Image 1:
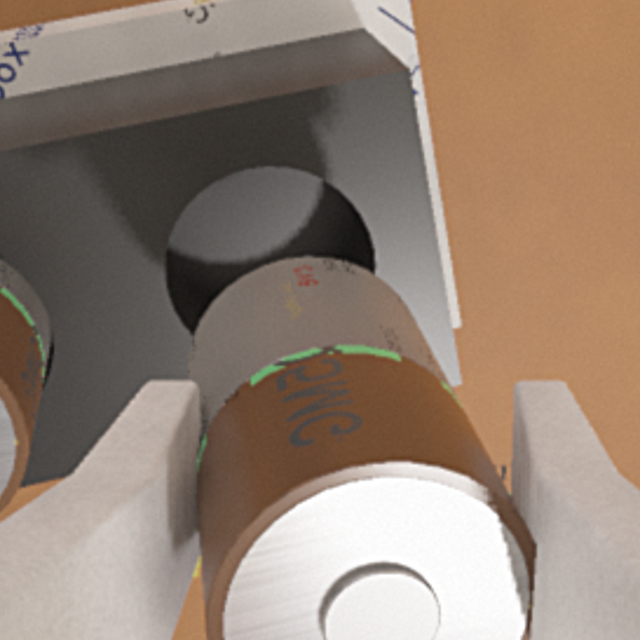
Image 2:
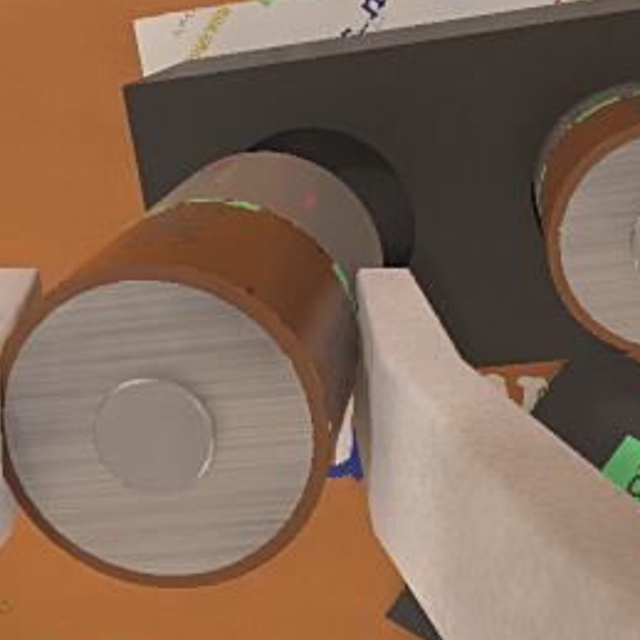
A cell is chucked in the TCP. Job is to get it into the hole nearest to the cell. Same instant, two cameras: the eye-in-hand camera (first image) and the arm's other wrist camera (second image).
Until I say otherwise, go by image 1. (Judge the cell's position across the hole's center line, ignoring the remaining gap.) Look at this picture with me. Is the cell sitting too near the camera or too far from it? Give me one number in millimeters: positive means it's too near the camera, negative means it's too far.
-3.0 mm

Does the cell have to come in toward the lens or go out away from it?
in

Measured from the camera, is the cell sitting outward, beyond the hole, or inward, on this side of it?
Outward

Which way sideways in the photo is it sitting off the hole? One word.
right

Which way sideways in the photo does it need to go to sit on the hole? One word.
left

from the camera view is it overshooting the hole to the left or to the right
to the right
